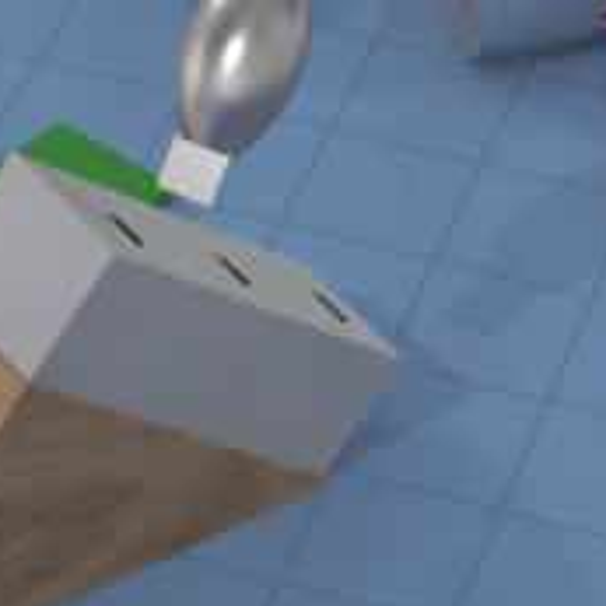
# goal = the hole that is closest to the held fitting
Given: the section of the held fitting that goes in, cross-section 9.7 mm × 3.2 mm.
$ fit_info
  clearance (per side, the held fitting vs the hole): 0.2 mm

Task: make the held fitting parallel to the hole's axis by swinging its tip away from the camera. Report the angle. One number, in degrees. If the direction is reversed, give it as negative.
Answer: 11

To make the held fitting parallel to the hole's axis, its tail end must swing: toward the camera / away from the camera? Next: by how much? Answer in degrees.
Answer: toward, 11 degrees

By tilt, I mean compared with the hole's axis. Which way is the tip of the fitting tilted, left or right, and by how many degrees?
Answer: Right, 12 degrees

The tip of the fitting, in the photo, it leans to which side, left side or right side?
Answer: right

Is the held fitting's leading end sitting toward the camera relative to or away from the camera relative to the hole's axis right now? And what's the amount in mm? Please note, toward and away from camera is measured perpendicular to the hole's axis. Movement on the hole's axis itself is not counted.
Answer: Can't tell exactly from this view: somewhere between 13.0 mm toward and 1.0 mm toward. I'd look again from closer, or from another side.

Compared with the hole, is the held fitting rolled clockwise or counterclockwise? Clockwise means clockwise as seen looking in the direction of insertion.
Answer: counterclockwise

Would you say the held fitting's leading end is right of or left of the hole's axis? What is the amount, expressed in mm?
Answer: right, 4.8 mm

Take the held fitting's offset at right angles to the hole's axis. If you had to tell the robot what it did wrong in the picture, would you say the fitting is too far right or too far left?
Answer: I'd say it's too far right.

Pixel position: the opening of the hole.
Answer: (127, 230)

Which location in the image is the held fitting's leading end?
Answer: (186, 197)

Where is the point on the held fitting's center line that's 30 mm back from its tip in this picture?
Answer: (259, 15)

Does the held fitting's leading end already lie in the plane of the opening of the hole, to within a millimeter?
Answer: no

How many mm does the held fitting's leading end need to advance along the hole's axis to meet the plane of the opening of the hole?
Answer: 10.5 mm

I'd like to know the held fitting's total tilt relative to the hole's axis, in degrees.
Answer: 16 degrees
